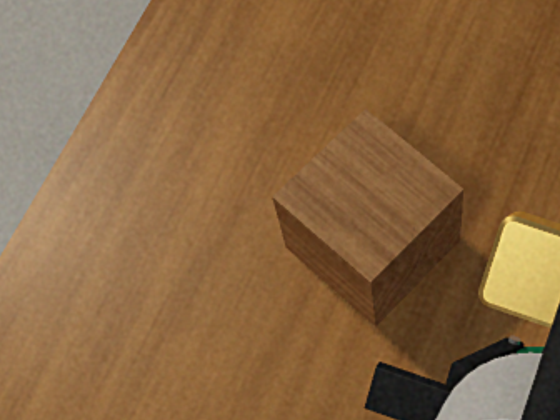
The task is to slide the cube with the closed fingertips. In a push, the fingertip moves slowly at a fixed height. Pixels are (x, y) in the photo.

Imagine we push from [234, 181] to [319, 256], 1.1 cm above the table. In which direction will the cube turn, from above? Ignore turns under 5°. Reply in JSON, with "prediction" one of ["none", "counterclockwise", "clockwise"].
{"prediction": "counterclockwise"}
